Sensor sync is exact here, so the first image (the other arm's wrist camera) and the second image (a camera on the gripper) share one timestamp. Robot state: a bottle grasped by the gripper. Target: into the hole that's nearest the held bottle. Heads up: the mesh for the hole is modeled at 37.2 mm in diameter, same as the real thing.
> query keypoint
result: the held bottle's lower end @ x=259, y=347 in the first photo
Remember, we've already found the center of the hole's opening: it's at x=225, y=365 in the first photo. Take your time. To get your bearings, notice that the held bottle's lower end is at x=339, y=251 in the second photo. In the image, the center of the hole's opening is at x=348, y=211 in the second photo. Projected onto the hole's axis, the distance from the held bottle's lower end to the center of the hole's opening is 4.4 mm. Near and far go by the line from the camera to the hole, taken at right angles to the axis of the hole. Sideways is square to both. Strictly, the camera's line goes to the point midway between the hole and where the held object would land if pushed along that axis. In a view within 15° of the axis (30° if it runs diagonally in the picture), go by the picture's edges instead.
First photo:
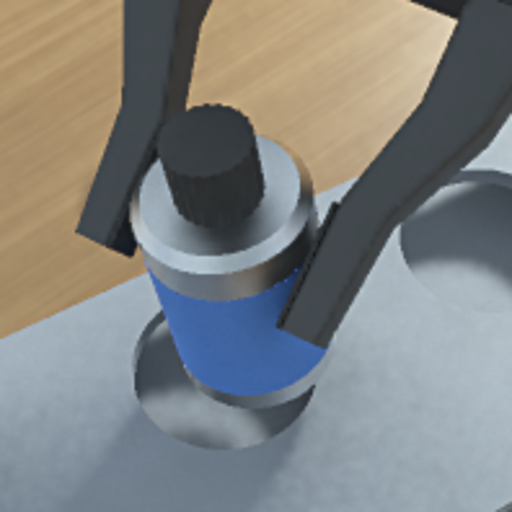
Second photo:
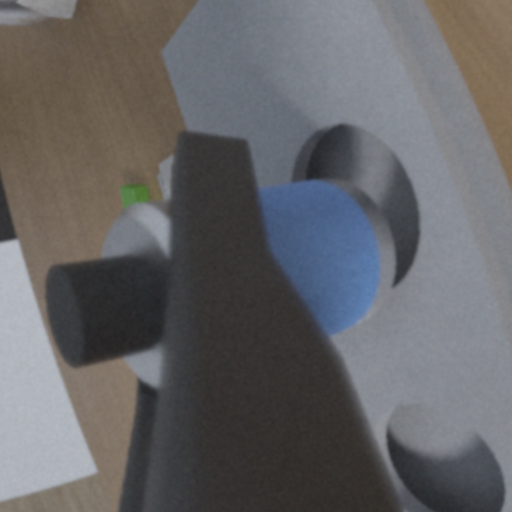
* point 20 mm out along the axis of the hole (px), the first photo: x=220, y=313
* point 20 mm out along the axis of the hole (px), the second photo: x=274, y=238
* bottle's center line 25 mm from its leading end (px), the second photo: x=245, y=277
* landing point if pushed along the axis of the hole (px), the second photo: x=353, y=244
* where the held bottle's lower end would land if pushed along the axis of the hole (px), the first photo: x=260, y=357

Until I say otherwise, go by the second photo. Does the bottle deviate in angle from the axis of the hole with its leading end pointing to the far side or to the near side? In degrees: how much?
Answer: 7.1 deg to the far side

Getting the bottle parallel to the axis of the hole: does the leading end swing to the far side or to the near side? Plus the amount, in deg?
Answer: 7.1 deg to the near side

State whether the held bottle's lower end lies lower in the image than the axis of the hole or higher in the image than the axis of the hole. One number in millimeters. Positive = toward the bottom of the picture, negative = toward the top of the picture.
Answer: +6.9

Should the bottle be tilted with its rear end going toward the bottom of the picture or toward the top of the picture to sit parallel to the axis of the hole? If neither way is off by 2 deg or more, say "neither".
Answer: down

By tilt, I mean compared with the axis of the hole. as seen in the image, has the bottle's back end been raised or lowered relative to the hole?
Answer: it's been raised.

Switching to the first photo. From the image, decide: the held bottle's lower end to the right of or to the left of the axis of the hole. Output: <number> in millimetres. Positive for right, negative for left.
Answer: +7.1
